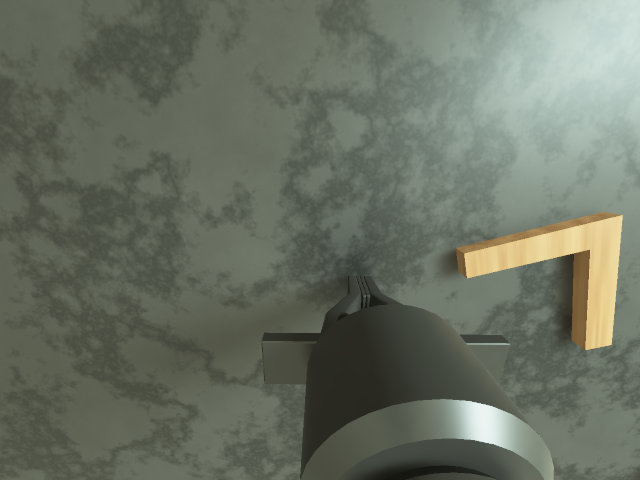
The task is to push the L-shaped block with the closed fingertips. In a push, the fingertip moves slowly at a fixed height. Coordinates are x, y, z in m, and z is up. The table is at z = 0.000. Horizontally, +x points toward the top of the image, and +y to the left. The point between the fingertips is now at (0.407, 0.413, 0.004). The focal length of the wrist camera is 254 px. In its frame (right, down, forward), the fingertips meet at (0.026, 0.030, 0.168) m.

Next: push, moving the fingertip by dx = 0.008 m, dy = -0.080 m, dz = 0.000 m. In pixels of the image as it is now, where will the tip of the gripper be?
(483, 274)

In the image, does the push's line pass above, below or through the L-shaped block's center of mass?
Through it

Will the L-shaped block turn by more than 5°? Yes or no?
No
